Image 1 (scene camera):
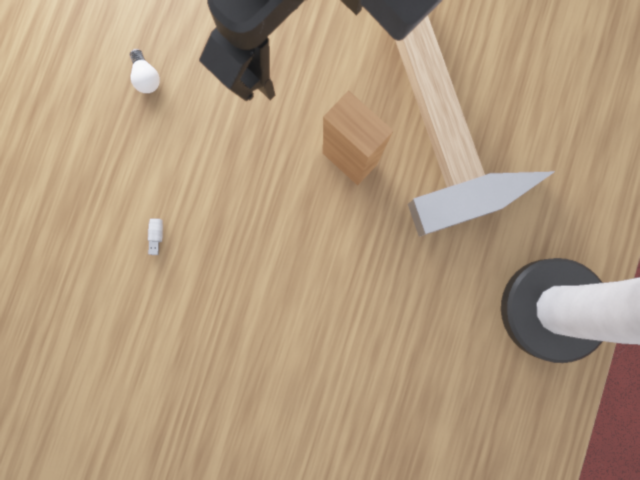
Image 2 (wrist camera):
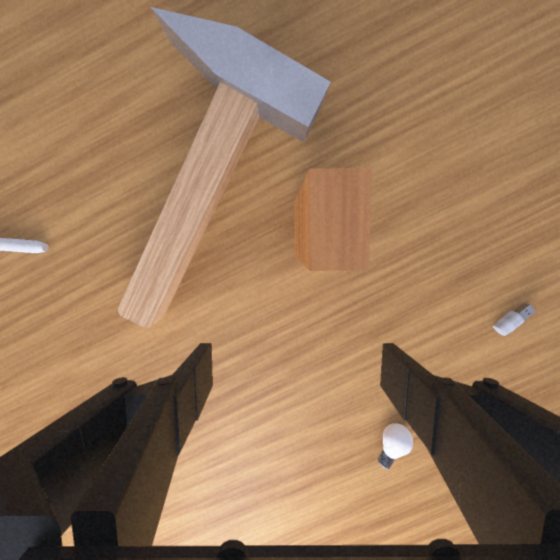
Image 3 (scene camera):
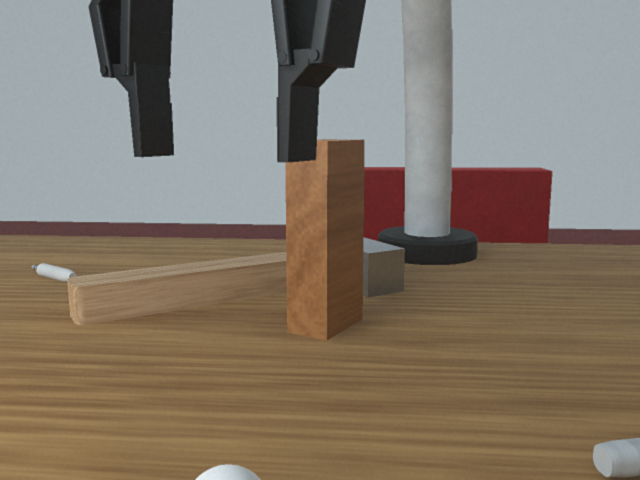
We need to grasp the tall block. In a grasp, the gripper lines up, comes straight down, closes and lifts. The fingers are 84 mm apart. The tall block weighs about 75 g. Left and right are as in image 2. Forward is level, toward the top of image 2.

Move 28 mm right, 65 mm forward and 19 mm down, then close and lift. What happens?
It's held firmly, and lifts cleanly.

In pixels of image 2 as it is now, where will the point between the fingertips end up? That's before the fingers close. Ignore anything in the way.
(347, 232)
